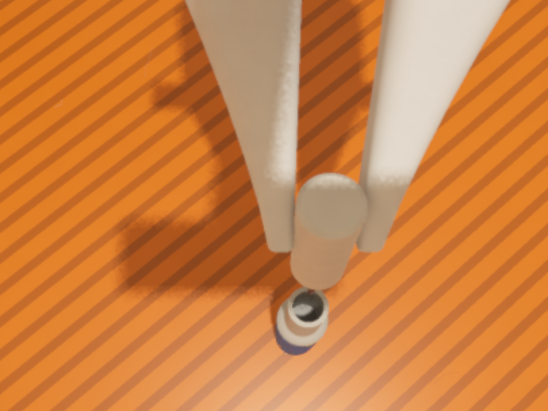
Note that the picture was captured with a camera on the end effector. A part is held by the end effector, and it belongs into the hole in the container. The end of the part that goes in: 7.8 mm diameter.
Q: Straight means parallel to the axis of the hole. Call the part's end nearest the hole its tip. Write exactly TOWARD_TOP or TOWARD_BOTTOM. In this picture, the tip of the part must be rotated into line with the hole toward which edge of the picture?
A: TOWARD_TOP
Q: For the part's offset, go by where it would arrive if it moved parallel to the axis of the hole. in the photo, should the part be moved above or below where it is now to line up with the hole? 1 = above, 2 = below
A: 2
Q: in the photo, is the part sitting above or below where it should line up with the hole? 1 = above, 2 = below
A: 1
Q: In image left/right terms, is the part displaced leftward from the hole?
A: No
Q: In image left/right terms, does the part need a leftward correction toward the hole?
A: Yes
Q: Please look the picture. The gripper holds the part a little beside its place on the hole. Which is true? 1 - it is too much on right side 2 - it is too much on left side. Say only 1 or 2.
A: 1
